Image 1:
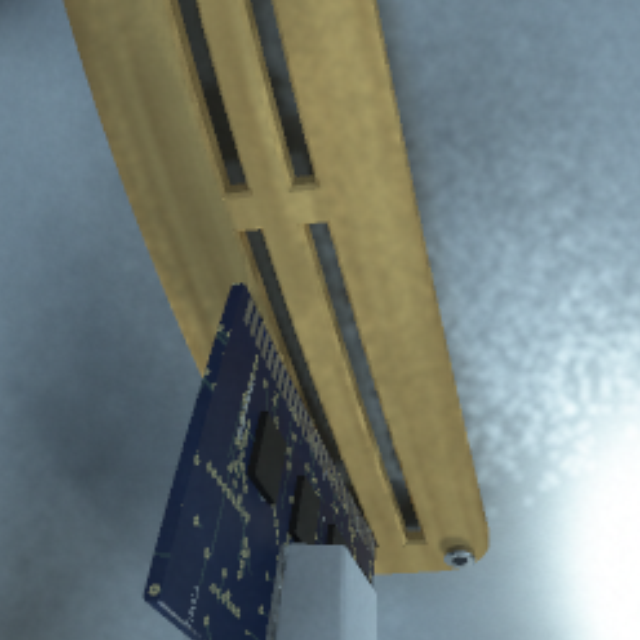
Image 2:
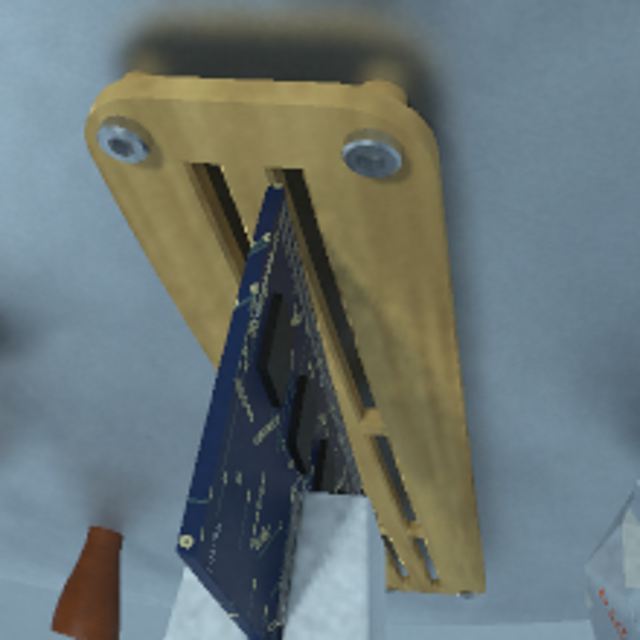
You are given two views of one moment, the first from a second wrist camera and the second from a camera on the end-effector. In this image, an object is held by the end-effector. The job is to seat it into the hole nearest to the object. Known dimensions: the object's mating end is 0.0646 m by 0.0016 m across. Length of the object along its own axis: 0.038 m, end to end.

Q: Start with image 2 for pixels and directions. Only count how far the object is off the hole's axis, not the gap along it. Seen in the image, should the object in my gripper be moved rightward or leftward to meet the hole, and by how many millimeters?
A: Rightward, 1 mm
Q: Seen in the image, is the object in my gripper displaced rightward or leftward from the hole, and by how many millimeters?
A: Leftward, 1 mm
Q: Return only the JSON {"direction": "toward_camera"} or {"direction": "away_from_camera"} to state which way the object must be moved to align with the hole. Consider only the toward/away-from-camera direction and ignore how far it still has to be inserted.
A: {"direction": "toward_camera"}
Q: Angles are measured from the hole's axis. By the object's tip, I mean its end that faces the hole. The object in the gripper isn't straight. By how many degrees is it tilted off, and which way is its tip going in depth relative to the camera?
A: 9°, tip away from the camera
